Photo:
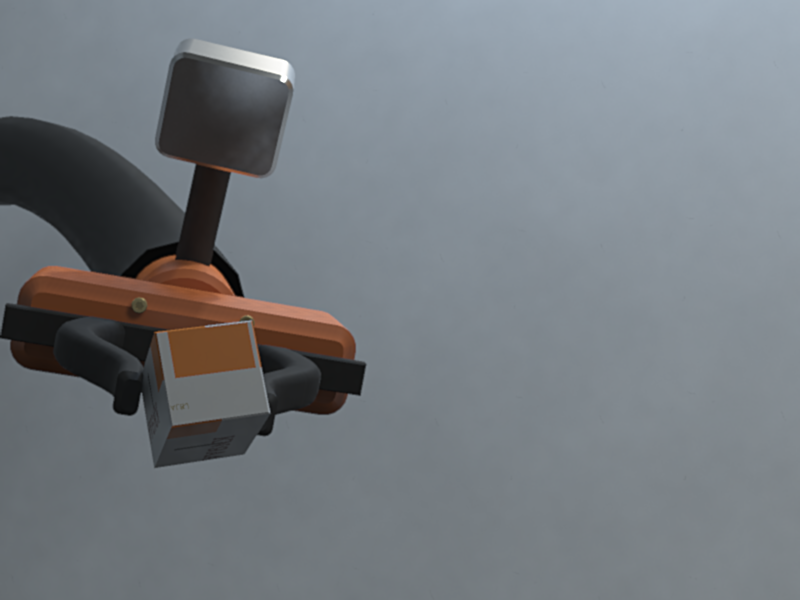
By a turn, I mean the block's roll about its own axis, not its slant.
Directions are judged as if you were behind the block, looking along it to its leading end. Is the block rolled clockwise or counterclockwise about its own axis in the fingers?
clockwise
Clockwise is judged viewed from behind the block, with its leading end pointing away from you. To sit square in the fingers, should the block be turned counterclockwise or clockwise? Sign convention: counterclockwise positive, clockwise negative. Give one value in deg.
18
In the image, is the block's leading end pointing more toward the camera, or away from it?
toward
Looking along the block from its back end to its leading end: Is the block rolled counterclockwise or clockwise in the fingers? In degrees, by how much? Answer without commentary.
18° clockwise
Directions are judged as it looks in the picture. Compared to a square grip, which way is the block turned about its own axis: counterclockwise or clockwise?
counterclockwise
